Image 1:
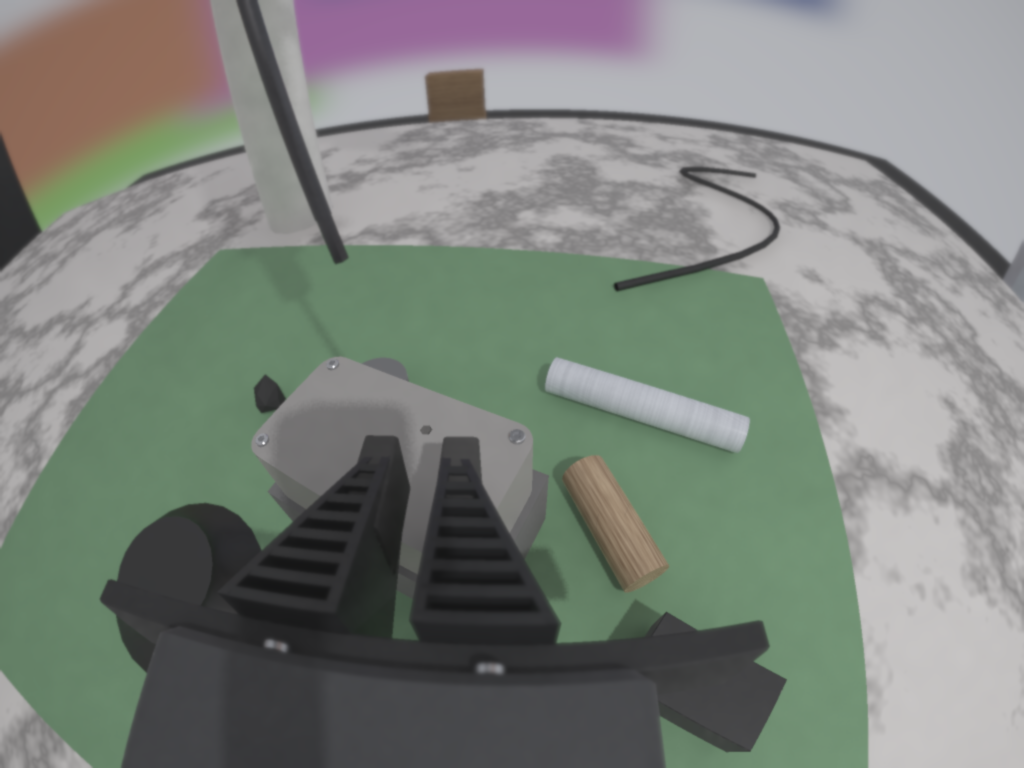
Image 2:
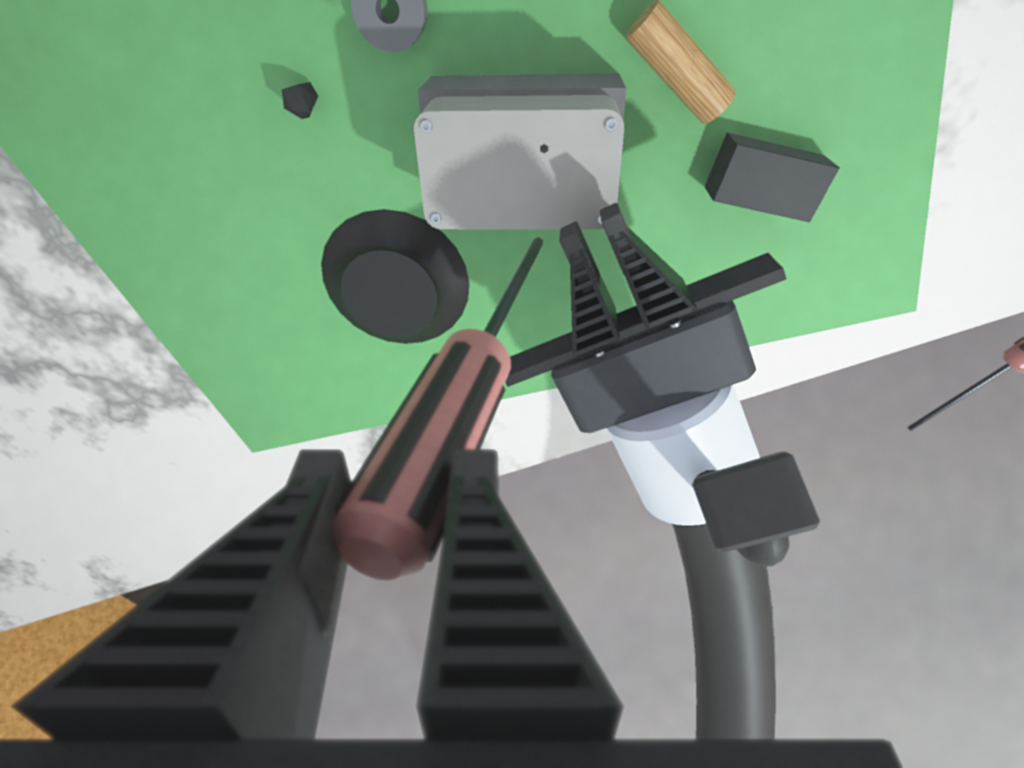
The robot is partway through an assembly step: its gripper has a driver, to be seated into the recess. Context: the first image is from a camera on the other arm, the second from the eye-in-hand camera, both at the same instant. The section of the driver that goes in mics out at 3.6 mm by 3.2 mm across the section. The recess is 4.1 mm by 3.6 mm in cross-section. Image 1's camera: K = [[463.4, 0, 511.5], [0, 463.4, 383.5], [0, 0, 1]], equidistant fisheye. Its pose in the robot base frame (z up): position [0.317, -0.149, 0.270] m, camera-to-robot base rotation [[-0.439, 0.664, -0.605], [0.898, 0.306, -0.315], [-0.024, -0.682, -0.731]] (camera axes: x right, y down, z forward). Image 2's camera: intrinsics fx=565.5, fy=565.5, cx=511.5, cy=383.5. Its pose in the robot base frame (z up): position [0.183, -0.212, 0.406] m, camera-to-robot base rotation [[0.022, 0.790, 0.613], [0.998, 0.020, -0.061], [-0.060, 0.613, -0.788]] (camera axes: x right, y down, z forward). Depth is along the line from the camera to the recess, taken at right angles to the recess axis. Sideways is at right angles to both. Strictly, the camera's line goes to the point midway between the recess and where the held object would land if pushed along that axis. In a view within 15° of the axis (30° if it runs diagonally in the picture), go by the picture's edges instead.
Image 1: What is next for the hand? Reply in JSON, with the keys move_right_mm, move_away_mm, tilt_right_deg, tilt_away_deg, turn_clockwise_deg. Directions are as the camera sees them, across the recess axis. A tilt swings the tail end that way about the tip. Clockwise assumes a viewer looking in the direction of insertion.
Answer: {"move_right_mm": 9.0, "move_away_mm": 7.2, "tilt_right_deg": 7, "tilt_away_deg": -8, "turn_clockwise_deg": -1}
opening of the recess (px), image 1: [426, 429]
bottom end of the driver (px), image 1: [341, 260]
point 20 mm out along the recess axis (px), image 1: [414, 386]
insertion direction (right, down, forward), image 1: [0.02, 0.68, 0.73]
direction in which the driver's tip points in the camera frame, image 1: [0.20, 0.73, 0.66]
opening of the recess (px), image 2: [544, 148]
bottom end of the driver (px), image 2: [538, 241]
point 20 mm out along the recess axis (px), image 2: [543, 163]
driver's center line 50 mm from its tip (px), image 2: [499, 316]
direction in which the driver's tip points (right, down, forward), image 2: [0.25, -0.60, 0.76]
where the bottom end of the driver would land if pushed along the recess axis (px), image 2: [542, 176]
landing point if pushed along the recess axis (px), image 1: [404, 456]
